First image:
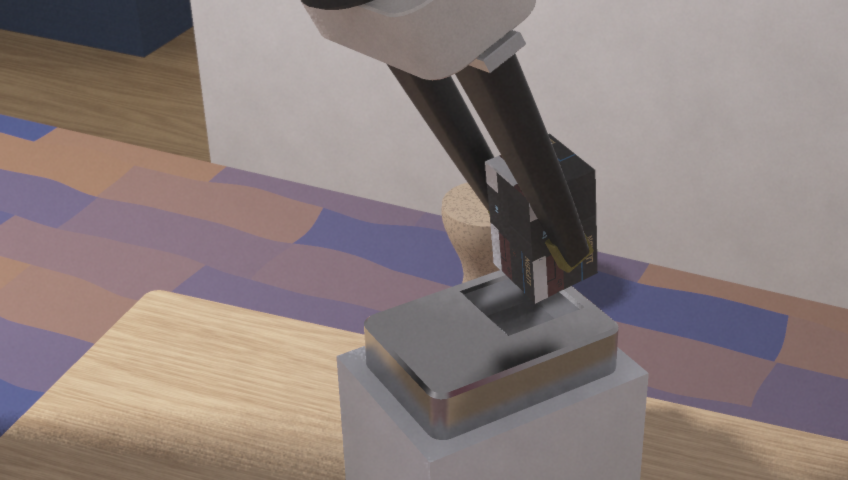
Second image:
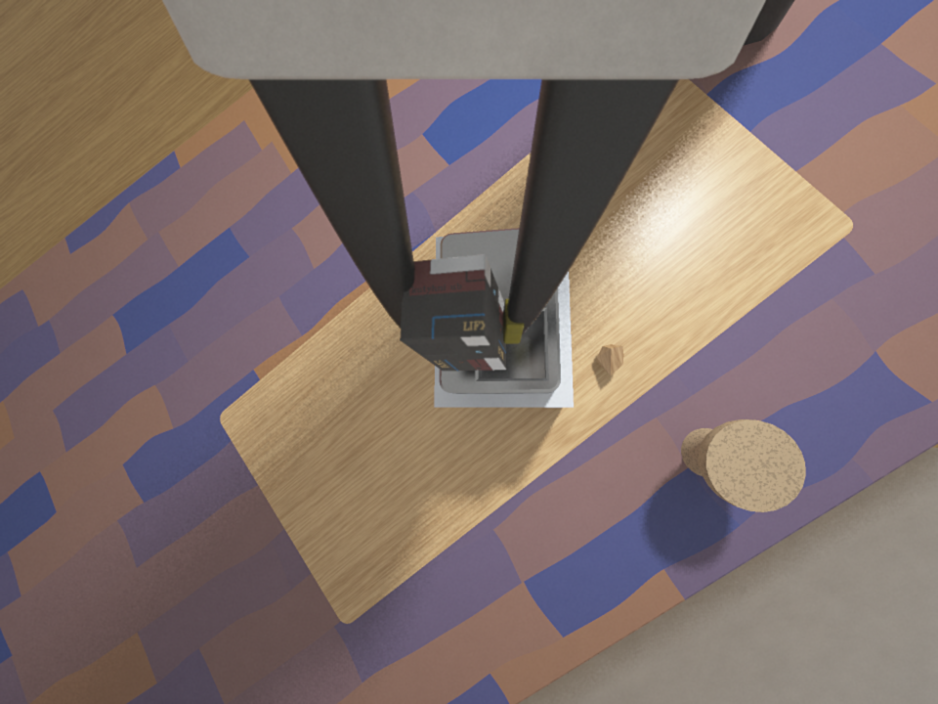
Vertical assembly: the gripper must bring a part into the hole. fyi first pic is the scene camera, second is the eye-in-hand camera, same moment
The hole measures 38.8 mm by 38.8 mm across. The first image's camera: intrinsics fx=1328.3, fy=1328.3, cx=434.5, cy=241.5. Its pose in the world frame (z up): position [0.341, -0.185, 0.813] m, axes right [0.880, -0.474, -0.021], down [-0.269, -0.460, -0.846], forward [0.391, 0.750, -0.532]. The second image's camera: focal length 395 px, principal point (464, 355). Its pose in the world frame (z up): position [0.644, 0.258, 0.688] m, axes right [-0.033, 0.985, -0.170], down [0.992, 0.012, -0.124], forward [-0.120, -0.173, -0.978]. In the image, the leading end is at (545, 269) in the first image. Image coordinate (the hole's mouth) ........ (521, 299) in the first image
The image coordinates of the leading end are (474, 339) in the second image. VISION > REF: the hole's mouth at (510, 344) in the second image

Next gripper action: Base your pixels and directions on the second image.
Tilt the part's tail end 4° right and 7° down in the image, pivoting on its leading end. Move the part 17.4 mm right. Then guide it straight in.
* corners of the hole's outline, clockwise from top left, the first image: (463, 291), (532, 267), (580, 306), (509, 333)
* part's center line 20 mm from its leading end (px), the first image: (543, 234)
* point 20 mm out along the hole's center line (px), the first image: (522, 263)
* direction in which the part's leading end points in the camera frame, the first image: [0.09, 0.77, 0.63]
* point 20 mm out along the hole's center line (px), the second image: (508, 339)
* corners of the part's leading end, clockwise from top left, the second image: (446, 312), (505, 308), (505, 368), (444, 370)
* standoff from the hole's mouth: 26.0 mm
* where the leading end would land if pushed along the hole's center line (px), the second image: (481, 346)
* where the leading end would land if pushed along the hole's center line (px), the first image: (544, 317)
